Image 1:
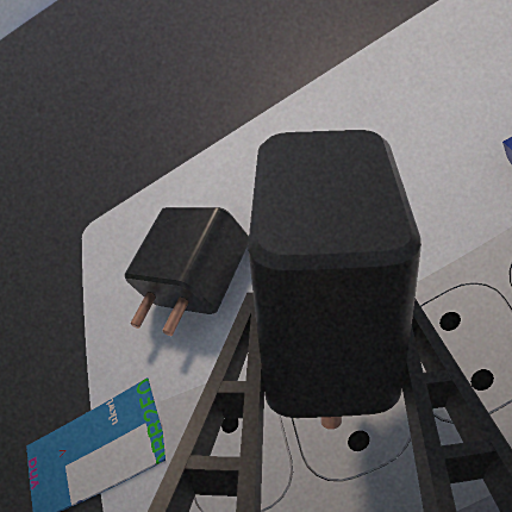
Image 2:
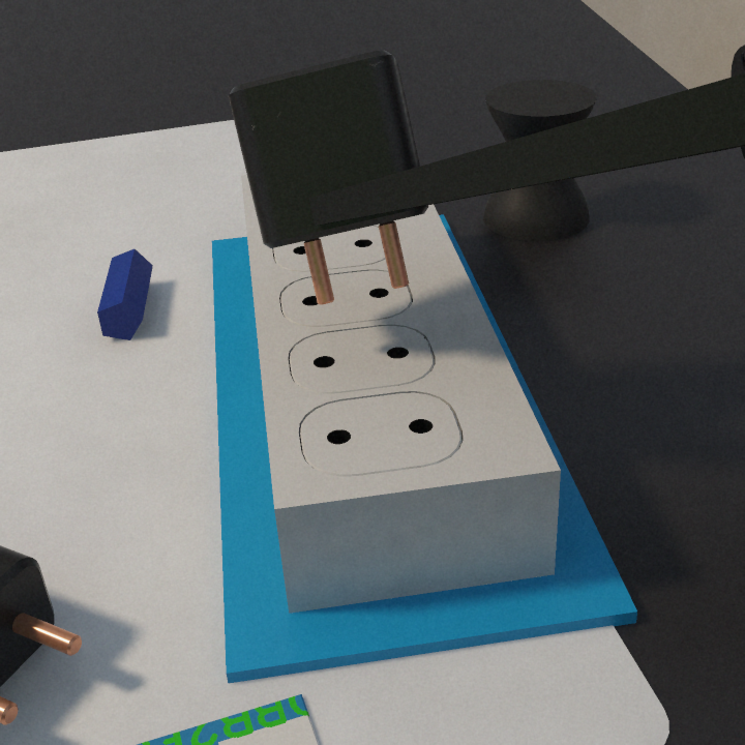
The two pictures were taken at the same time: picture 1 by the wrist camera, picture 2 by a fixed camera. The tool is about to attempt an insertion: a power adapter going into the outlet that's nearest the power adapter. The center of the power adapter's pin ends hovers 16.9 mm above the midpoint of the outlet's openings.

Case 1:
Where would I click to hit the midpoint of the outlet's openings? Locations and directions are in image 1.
[347, 408]
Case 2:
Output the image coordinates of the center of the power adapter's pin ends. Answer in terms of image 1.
[328, 387]
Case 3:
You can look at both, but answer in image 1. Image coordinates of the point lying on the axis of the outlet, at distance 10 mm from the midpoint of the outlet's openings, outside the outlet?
[331, 395]
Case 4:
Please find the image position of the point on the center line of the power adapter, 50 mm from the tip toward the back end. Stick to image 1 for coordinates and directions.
[329, 204]
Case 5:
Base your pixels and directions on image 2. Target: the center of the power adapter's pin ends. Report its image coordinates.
[363, 295]
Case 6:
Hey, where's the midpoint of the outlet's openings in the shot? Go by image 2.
[361, 357]
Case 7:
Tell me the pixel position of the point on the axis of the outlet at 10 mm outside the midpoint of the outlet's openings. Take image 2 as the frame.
[358, 323]
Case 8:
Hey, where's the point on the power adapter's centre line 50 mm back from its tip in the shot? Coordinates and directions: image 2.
[317, 92]
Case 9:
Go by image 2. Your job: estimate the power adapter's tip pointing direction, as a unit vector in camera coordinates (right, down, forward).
[0.22, 0.97, 0.14]
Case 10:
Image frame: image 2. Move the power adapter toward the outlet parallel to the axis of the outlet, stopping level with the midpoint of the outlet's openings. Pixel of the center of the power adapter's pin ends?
[367, 352]
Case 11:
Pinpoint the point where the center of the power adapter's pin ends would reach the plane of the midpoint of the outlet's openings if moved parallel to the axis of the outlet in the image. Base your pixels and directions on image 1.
[356, 412]
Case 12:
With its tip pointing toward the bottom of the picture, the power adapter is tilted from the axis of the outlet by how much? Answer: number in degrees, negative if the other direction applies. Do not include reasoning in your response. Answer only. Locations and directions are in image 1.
12.4
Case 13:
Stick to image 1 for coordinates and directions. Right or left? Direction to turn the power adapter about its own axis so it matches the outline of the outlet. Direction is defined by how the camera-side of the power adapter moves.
right
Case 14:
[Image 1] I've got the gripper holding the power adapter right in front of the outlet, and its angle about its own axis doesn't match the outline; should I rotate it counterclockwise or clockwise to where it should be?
Rotate it 10.7° counterclockwise.
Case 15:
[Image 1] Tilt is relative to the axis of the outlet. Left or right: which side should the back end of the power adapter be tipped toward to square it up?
Left
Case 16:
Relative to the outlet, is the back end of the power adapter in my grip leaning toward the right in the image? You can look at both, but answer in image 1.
Yes
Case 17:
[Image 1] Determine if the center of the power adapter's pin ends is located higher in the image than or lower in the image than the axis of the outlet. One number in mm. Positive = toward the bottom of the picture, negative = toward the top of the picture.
1.4
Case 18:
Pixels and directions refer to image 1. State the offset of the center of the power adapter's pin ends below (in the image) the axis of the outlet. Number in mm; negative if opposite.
1.4
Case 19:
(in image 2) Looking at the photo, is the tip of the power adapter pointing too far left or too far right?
It's pointing too far right.
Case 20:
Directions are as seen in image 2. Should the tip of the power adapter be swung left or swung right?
It should be swung left.
